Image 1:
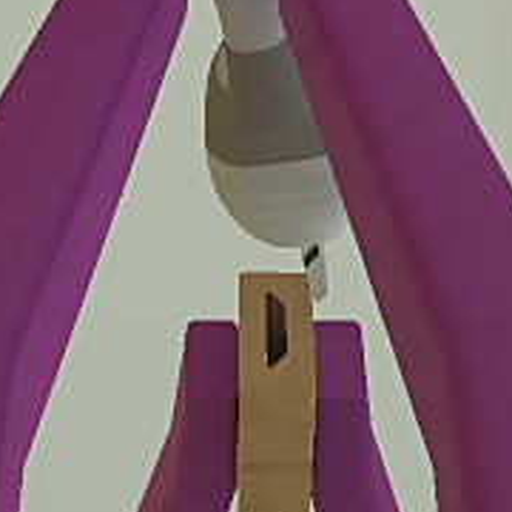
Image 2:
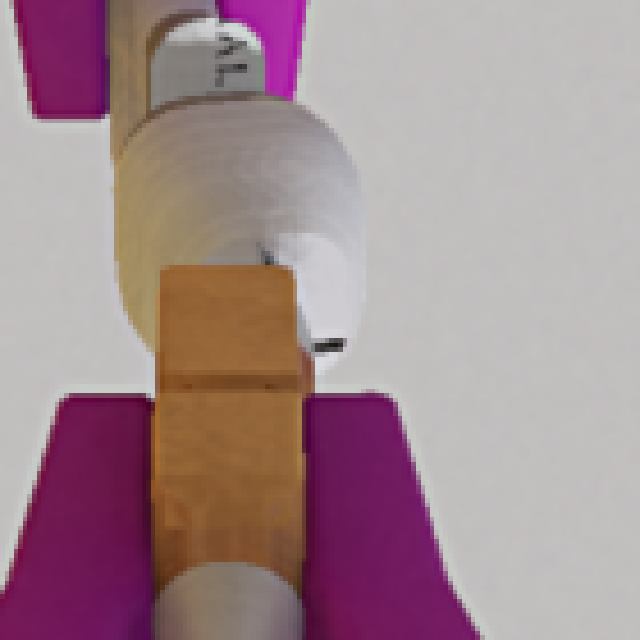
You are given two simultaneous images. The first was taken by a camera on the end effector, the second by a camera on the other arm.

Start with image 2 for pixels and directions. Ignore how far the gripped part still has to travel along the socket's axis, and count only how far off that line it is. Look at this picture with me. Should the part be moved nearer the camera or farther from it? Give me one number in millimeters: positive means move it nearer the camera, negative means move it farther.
+3.5 mm
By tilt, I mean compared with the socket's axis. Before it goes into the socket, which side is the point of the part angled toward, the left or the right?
It's angled toward the right.
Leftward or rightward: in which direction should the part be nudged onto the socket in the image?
Leftward
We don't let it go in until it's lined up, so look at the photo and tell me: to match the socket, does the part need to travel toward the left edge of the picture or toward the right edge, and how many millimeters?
Toward the left edge, 4.8 mm
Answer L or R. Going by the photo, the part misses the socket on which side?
R
